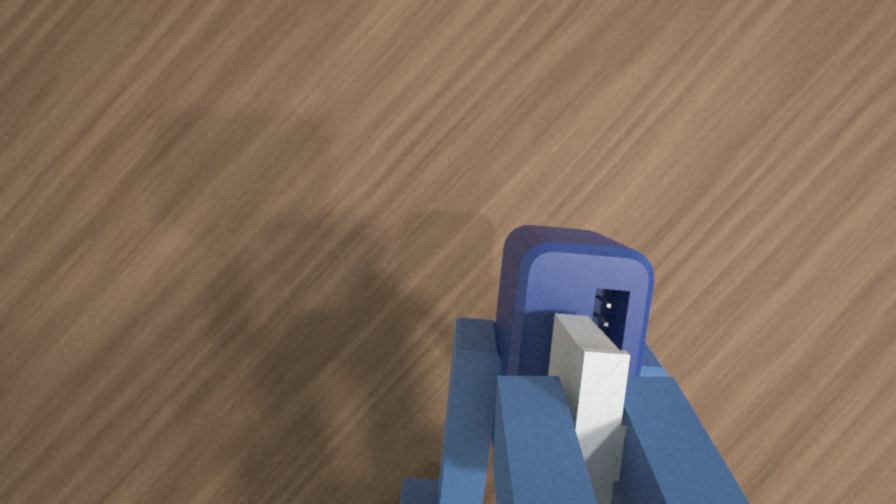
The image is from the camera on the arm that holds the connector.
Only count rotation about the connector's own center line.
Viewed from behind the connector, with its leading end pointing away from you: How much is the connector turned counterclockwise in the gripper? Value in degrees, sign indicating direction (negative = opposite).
-4

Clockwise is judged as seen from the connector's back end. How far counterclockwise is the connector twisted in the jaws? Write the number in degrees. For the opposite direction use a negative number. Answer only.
-4

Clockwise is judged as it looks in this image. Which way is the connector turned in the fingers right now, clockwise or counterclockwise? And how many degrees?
Clockwise, 4 degrees

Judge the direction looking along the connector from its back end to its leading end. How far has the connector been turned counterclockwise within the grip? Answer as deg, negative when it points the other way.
-4
